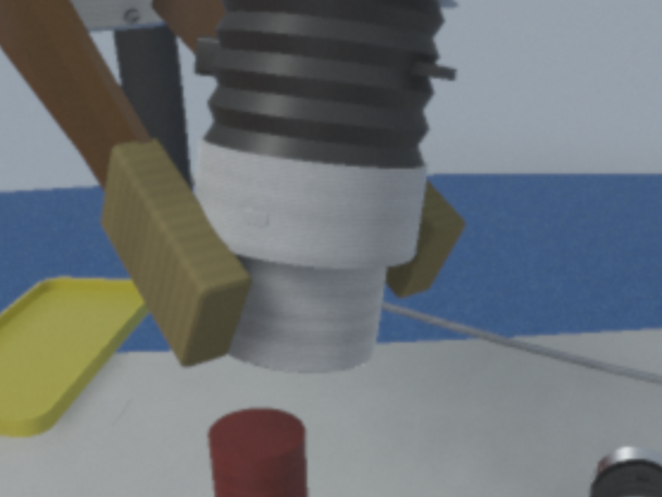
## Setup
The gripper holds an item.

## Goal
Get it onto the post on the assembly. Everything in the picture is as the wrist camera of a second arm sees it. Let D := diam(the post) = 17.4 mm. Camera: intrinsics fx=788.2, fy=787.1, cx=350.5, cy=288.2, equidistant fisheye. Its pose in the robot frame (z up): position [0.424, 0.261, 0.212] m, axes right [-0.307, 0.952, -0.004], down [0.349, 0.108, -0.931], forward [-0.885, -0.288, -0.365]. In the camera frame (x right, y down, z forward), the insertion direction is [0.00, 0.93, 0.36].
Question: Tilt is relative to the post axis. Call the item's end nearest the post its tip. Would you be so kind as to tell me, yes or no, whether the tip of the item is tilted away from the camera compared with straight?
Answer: No

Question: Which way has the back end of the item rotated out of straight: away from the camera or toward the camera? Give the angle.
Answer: Away from the camera, 5°

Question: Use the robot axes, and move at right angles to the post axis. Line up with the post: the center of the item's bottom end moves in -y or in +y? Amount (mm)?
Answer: 6.2 mm -y

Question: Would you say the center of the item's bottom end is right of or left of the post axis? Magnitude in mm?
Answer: 6.8 mm right

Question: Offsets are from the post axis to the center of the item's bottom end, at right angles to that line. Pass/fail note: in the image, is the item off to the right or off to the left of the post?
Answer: Off to the right

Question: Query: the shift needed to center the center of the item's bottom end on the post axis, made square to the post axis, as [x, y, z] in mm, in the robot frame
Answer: [2.9, -6.2, 0.0]

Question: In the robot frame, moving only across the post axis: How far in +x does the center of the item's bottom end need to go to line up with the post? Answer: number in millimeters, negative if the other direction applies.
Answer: 2.9

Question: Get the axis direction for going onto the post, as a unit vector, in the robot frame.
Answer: [0.00, 0.00, -1.00]

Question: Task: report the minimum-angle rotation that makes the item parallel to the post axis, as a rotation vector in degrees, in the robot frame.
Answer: [6, 8, 0]
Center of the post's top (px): (256, 432)
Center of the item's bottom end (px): (291, 341)
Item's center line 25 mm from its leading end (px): (308, 193)
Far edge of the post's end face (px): (256, 407)
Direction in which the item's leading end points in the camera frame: [-0.13, 0.95, 0.27]
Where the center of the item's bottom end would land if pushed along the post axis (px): (295, 429)
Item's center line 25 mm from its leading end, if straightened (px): (286, 195)
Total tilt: 9 deg
